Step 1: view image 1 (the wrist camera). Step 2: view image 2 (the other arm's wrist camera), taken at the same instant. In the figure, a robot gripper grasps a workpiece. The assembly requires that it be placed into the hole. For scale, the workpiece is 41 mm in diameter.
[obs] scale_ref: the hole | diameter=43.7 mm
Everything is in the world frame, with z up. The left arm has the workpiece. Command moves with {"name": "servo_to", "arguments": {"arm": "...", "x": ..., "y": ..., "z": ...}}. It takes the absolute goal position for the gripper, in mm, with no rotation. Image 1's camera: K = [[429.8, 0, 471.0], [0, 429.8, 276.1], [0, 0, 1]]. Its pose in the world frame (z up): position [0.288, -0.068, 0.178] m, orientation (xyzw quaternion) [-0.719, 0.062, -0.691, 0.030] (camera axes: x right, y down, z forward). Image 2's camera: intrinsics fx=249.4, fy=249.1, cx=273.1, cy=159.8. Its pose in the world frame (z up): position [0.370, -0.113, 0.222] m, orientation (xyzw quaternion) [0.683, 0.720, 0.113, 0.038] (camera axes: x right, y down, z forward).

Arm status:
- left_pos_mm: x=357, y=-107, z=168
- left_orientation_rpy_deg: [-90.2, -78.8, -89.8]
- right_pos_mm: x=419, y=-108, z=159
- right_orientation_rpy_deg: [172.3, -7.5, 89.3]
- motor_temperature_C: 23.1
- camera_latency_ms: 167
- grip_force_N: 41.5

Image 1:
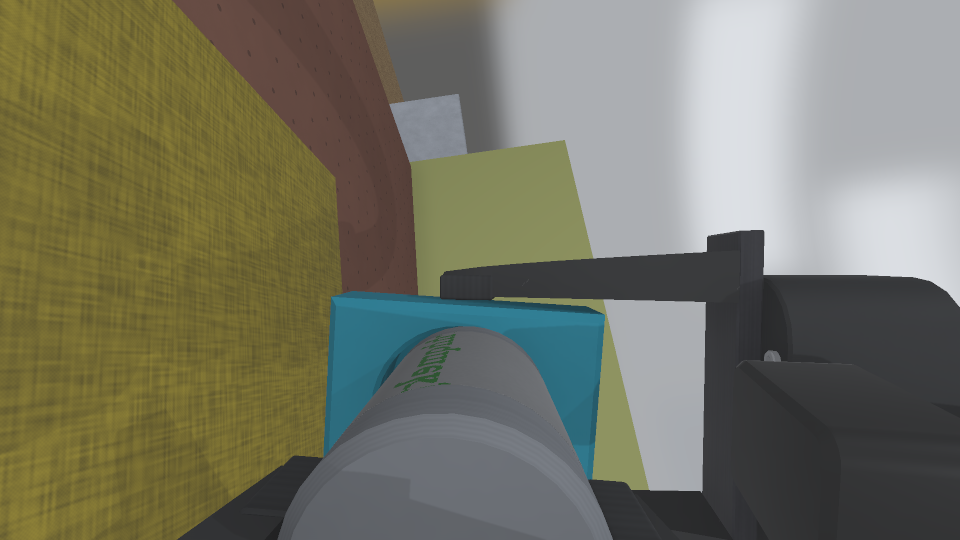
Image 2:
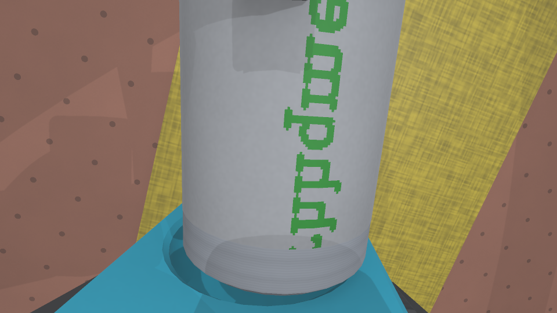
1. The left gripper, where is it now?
x=357, y=-107, z=168
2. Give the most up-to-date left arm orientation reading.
[-90.2, -78.8, -89.8]
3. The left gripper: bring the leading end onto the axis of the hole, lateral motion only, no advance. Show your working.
Now at x=357, y=-107, z=168
Move by x=0, y=-3, z=-3
x: 357 + 0 = 357
y: -107 - 3 = -110
z: 168 - 3 = 165
Answer: {"name": "servo_to", "arguments": {"arm": "left", "x": 357, "y": -110, "z": 165}}
